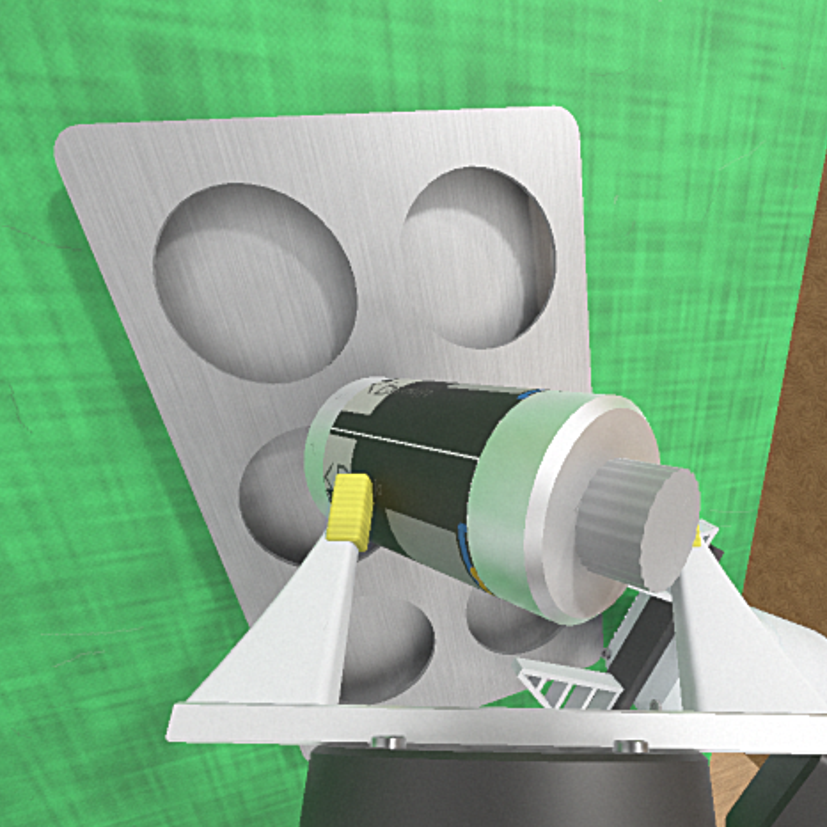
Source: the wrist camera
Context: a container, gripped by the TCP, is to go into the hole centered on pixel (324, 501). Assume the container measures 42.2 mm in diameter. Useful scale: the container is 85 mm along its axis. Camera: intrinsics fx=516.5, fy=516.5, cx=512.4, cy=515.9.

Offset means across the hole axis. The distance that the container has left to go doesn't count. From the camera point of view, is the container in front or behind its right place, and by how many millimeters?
In front, 16.3 mm
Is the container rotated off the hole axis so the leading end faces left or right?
Left
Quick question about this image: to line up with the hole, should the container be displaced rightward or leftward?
It should be displaced leftward.
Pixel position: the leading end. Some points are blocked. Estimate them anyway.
(375, 457)
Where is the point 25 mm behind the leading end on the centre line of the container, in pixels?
(435, 472)
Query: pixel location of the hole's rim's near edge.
(305, 426)
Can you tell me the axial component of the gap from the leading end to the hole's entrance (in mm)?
18.7
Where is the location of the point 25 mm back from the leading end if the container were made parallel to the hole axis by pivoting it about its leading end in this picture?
(389, 487)
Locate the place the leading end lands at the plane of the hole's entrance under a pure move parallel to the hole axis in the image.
(368, 440)
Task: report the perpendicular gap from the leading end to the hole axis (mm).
23.1
